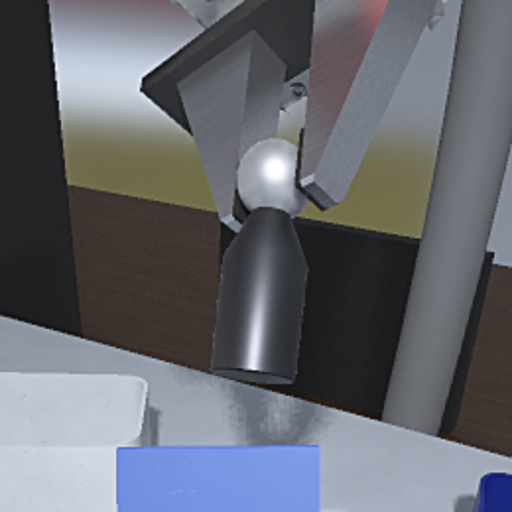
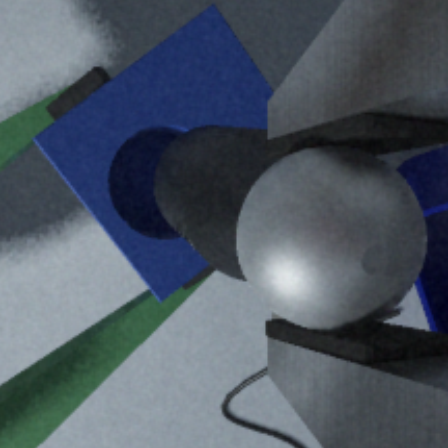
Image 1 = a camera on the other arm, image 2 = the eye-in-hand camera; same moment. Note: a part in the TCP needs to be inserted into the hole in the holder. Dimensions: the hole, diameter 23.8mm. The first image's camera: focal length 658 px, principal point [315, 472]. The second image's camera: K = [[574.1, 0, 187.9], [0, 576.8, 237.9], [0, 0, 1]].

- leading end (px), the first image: [252, 377]
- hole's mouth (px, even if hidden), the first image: [235, 448]
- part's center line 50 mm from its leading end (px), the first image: [276, 170]
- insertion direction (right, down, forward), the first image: [0.01, 1.00, 0.00]
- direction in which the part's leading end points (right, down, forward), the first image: [-0.12, 0.99, 0.01]
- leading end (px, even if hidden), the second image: [209, 183]
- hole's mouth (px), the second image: [165, 182]
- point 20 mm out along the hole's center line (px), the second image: [179, 183]
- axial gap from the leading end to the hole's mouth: 17.4 mm
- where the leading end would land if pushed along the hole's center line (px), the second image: [193, 183]
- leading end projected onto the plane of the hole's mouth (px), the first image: [253, 449]
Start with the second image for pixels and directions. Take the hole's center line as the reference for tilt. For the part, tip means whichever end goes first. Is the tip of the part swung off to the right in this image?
No.
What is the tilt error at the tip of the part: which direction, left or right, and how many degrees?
Left, 3.5°
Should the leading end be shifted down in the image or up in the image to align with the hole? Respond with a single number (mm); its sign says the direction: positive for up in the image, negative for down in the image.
+0.1
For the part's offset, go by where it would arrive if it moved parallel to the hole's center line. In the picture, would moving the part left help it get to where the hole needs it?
Yes
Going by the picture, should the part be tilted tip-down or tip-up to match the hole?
tip-down
